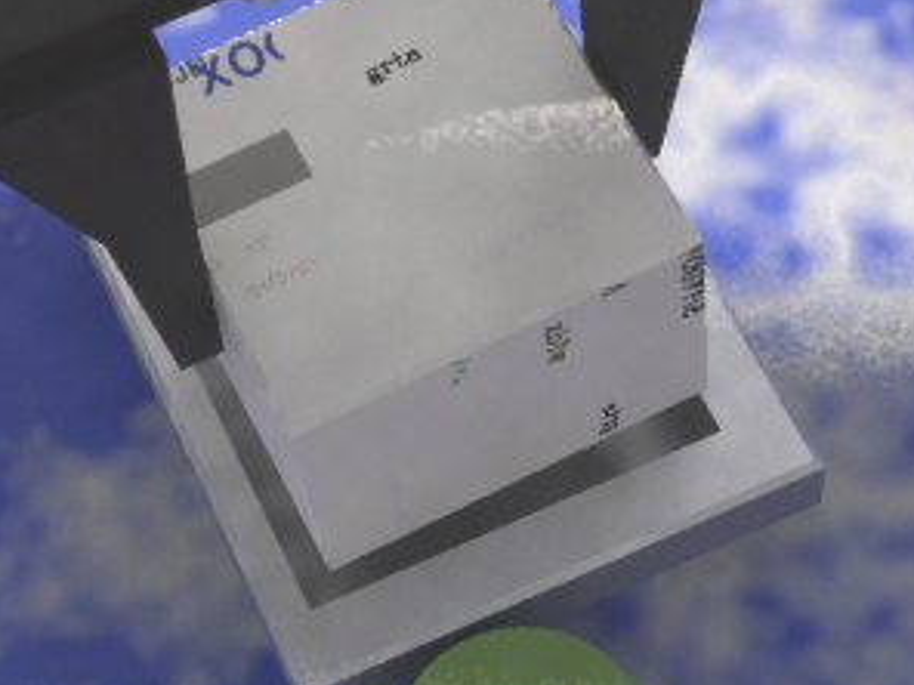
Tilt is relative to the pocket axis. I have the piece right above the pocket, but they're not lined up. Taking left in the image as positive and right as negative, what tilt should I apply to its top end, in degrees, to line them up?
-2°
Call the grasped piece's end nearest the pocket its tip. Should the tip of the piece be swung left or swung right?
It should be swung left.
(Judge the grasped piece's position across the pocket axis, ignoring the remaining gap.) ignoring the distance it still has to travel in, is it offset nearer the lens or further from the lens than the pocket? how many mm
further from the lens, 2.3 mm
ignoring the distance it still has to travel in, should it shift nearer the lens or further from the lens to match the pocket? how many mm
nearer the lens, 2.3 mm
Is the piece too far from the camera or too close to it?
Too far from the camera, by 2.3 mm.
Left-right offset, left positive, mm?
-0.9 mm
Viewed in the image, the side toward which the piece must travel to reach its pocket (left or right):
Left
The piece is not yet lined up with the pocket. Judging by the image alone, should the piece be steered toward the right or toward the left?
Toward the left
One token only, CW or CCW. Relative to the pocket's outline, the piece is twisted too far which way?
CCW
